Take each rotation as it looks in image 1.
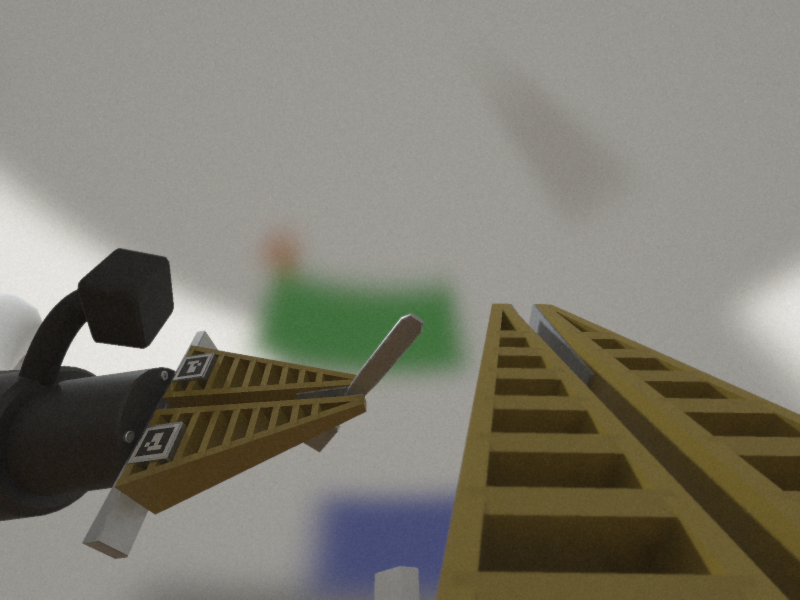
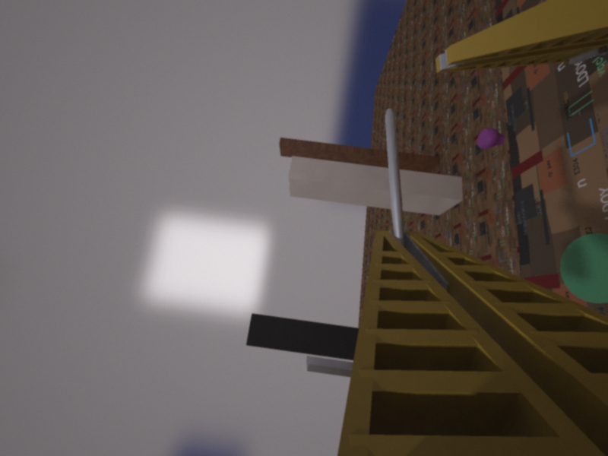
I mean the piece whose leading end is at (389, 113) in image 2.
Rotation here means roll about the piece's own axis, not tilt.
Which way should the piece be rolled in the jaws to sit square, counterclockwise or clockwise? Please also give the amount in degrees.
counterclockwise, 19 deg

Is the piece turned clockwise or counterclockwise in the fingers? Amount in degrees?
clockwise, 19 deg
